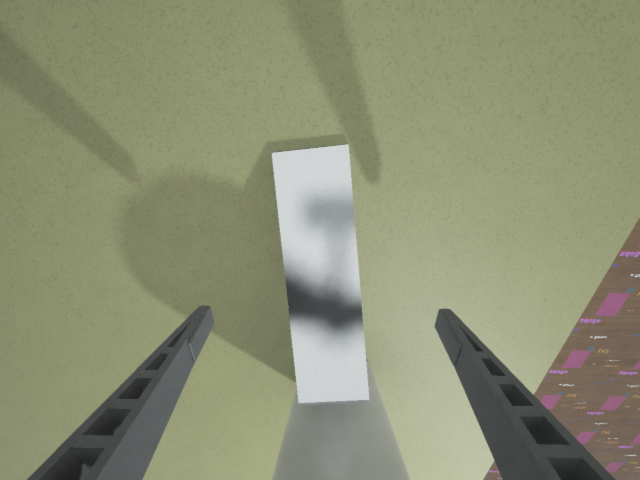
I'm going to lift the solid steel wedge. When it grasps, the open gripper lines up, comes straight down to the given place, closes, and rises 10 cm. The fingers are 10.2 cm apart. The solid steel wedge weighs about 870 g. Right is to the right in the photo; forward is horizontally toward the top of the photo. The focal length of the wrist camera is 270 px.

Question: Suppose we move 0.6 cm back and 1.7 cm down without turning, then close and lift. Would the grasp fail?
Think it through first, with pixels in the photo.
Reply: Open fingertips: [227, 300] and [422, 302]
Their height above the table: 2.2 cm
Way in: clear.
The fingers overlap it by 1.5 cm from their tips.
Width at the pads: 3.6 cm
Once gripped, the pads press on it about 5° from head-on.
Weight: about 870 g
Center of mass: [325, 297], 0.2 cm horizontally from the middle of where it's gripped
The pads can hold that.
Answer: No
